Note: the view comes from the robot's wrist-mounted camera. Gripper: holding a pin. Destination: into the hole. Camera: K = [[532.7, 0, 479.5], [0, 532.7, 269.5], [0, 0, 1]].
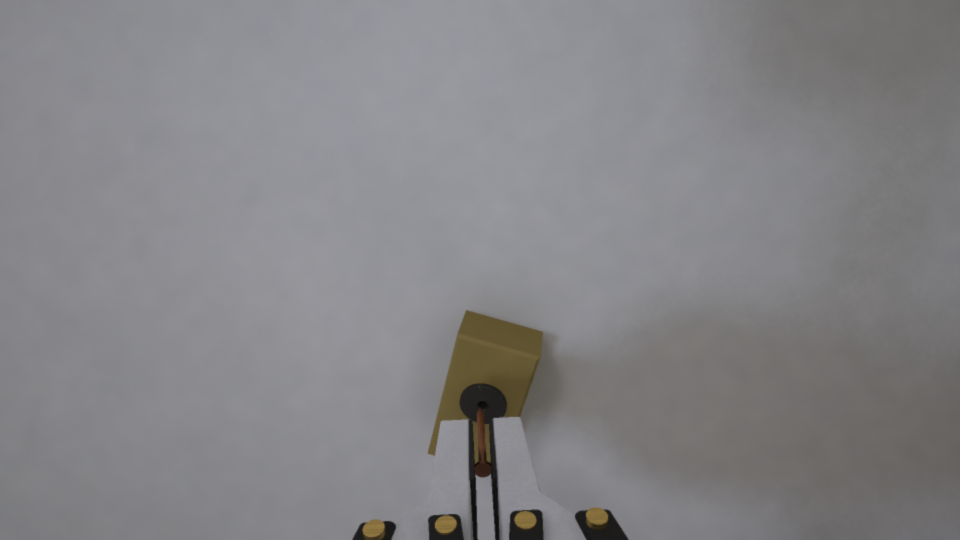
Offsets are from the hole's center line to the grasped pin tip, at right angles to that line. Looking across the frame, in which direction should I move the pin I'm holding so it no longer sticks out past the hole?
To the right.
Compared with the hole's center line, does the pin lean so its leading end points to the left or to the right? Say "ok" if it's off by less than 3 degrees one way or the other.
Left
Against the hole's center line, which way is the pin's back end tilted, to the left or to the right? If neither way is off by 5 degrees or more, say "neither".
Right
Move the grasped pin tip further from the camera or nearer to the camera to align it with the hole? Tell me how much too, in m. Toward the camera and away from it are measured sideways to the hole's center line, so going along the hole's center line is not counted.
Further, 0.0032 m
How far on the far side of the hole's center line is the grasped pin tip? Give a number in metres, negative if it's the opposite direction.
-0.0032
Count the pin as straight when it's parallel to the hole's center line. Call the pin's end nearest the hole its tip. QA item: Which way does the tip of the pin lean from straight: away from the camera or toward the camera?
The tip leans 5° away from the camera.
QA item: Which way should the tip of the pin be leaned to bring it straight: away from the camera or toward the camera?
The tip should be leaned 5° toward the camera.
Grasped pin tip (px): [480, 407]
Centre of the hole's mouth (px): [482, 405]
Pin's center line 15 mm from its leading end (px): [481, 439]
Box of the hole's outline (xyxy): [477, 401, 487, 410]
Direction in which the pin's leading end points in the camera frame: [-0.03, -0.38, 0.92]
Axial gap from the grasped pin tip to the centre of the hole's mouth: 0.0049 m
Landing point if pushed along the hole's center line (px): [482, 397]
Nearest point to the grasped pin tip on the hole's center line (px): [480, 415]
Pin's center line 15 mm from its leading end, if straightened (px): [472, 440]
